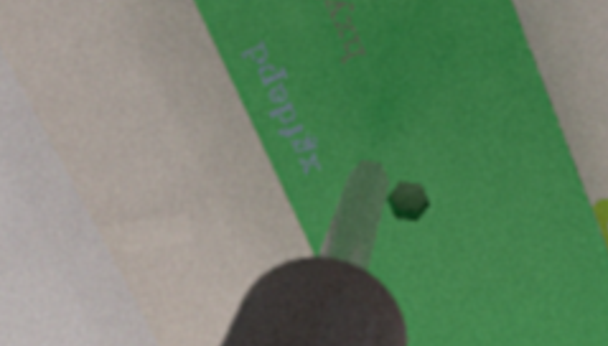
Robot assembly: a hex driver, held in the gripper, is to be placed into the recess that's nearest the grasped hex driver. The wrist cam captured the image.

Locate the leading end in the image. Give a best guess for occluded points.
(369, 178)
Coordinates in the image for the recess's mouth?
(408, 201)
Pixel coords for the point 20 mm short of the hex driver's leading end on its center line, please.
(349, 244)
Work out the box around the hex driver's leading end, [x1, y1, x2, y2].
[349, 159, 388, 196]
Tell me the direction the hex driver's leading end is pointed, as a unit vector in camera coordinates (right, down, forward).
[0.01, -0.41, 0.91]
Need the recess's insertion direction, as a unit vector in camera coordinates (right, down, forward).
[0.00, -0.40, 0.92]
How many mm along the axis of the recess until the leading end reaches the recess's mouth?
11.6 mm
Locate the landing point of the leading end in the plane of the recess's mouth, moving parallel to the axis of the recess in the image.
(377, 148)
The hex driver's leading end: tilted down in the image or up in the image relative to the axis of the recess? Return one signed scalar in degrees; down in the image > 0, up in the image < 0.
-1
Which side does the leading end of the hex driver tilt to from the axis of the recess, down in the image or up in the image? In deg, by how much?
1° up
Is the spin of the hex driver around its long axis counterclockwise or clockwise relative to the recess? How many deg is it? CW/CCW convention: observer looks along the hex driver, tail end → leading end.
2° clockwise
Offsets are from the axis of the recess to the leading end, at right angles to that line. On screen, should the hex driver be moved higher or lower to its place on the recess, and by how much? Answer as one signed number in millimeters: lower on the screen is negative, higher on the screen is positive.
-5.4 mm
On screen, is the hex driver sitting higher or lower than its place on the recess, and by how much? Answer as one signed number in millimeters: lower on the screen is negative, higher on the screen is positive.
+5.4 mm
